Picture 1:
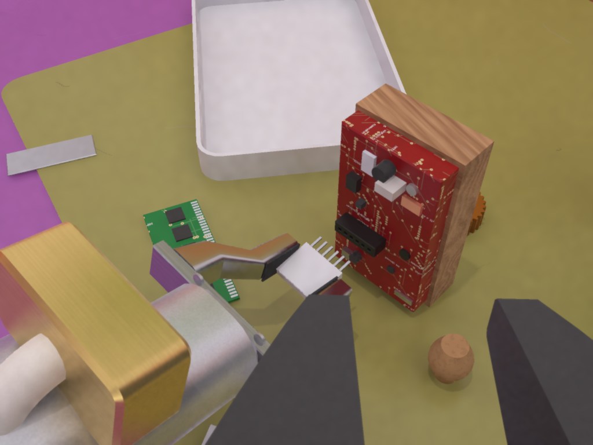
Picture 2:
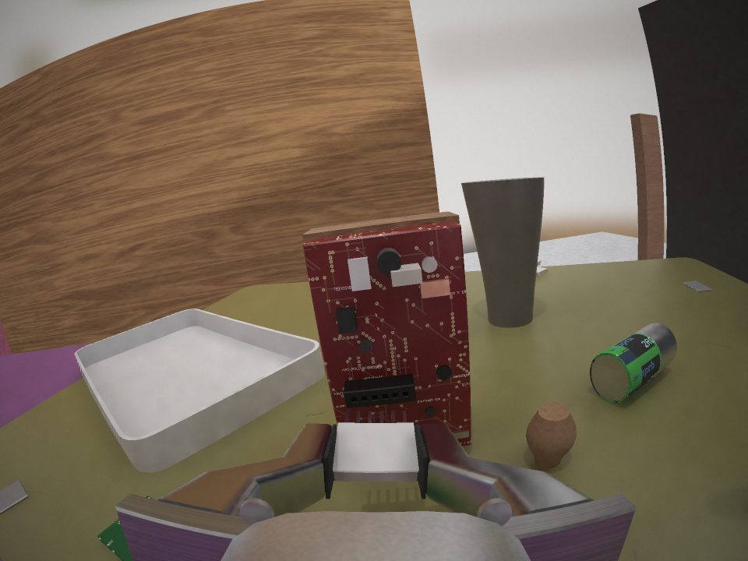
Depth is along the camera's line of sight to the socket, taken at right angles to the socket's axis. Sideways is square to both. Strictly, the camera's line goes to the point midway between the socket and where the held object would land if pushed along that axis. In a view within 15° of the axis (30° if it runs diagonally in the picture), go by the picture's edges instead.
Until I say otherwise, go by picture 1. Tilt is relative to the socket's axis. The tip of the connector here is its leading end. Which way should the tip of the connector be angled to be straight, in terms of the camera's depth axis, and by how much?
Away from the camera, 7.6°
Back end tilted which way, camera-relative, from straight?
Away from the camera.
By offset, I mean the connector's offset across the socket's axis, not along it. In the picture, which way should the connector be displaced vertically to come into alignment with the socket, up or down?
Down
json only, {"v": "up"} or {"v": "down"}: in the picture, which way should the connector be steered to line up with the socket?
{"v": "down"}
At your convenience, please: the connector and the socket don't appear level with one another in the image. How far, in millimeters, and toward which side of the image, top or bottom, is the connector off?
Toward the top, 2 mm
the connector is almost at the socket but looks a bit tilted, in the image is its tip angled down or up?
its tip is angled up.
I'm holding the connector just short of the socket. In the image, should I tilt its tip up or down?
Down
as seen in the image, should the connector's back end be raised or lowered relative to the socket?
it should be raised.
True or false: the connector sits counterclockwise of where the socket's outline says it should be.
False.
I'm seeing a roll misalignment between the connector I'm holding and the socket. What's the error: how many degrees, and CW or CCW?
7.3° CW
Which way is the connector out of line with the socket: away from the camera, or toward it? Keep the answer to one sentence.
It is out of line toward the camera.
